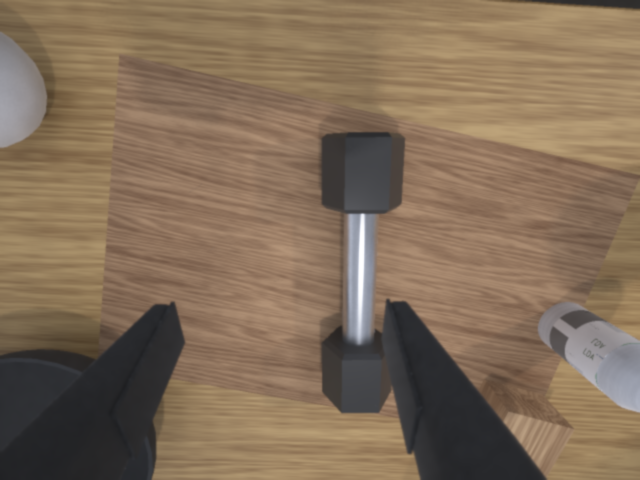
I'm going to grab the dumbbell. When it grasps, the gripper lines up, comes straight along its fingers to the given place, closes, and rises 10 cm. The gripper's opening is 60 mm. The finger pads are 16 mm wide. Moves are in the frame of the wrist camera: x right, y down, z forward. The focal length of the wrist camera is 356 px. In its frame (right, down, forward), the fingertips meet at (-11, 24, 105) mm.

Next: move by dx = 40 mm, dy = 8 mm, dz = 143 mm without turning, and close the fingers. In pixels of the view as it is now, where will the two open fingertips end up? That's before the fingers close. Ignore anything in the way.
(318, 286) and (404, 285)

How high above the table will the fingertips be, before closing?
36 mm

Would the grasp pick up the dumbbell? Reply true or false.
false
